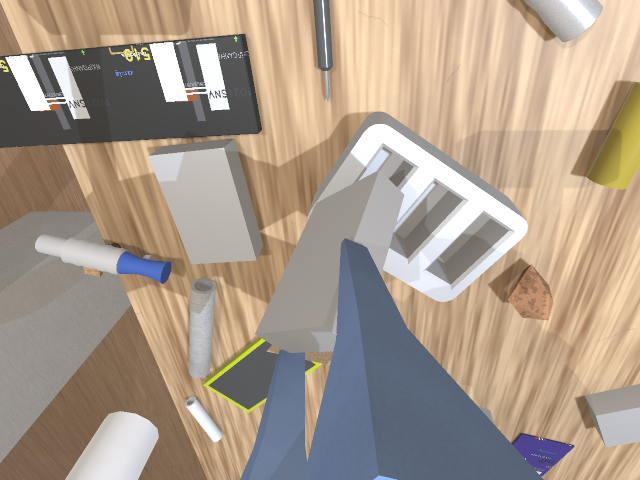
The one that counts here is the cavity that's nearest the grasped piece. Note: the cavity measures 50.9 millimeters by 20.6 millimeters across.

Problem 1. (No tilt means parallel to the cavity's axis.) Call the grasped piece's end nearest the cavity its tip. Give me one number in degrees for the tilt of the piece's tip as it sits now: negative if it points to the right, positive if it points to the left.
-13°
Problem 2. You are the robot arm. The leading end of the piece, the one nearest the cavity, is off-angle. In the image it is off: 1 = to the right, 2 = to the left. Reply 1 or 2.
1
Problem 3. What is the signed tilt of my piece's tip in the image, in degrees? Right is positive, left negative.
13°
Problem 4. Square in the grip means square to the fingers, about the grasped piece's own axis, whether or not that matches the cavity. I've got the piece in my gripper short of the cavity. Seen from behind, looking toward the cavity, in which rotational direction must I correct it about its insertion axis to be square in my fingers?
Counter-clockwise
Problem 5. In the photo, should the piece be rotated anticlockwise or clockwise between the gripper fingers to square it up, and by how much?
It should be rotated 21° anticlockwise between the fingers.
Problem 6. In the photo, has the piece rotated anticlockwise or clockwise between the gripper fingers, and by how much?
It has rotated 21° clockwise between the fingers.
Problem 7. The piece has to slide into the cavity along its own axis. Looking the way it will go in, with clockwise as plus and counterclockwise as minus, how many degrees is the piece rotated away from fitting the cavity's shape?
+15°
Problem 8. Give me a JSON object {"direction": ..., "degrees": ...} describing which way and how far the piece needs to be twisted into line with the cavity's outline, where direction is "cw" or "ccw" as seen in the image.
{"direction": "ccw", "degrees": 15}
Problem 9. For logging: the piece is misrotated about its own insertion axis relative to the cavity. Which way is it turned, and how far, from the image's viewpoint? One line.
clockwise 15 degrees
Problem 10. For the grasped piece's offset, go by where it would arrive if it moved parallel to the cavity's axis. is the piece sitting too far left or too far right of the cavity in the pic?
too far left
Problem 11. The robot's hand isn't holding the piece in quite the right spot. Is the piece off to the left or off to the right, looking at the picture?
It's off to the left.
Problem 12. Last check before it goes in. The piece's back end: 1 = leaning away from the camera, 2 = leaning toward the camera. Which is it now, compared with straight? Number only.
1
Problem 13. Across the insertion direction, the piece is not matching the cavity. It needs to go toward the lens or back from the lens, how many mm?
Back from the lens, 4.3 mm.
